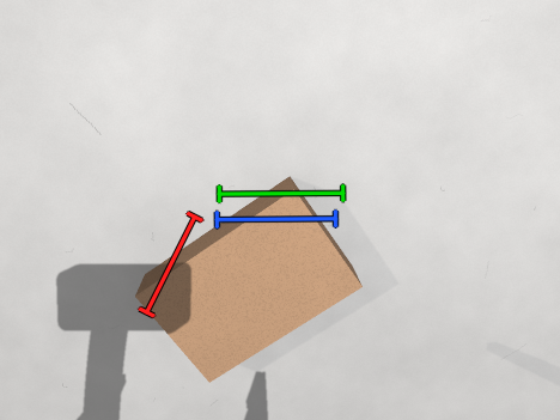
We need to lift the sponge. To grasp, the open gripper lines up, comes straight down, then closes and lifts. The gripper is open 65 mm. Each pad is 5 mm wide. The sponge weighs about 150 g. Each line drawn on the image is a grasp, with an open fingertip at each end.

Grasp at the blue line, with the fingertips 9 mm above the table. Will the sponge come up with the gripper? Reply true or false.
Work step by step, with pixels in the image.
Open fingertips: (217, 219) and (335, 218)
Way in: clear.
The fingers overlap it by 19 mm from their tips.
They meet a corner or a slope.
That's too steep for friction to hold.
Answer: false
